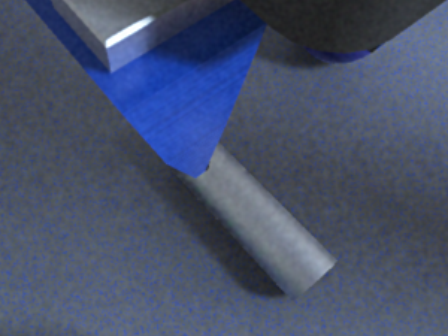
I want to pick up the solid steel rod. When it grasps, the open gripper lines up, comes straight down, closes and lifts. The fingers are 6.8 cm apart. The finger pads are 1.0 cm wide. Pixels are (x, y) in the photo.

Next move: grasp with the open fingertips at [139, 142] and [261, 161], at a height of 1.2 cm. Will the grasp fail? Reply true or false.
true
